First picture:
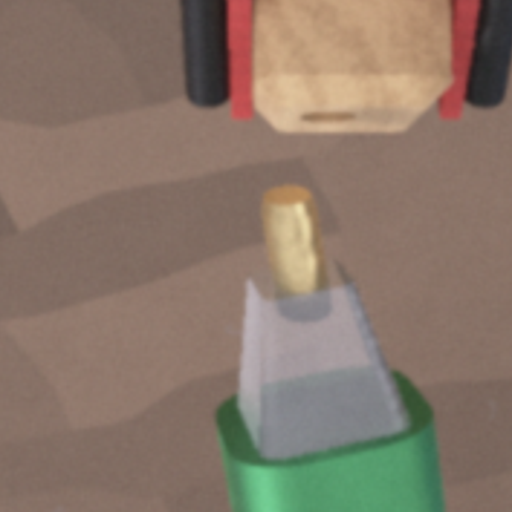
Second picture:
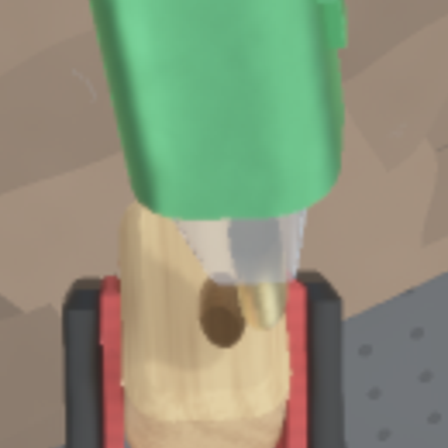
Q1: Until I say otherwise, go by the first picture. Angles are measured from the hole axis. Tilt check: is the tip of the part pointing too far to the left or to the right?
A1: left

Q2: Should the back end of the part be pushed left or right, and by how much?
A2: Left, 8°

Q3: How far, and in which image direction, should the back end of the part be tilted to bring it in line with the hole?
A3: 8° to the left

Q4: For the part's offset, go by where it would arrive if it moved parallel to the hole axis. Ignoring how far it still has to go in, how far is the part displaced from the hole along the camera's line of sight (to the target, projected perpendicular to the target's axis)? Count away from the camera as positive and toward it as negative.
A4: -3.8 mm

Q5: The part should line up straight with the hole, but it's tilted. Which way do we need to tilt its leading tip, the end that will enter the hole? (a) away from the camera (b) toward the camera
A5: a

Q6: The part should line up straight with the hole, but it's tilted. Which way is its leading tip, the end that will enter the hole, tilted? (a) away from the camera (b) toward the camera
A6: b

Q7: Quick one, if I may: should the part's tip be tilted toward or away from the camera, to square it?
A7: Away

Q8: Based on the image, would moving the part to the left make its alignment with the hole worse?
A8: Yes

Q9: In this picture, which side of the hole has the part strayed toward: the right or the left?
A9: It has strayed toward the left.

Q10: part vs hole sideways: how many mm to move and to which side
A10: 3.9 mm, right
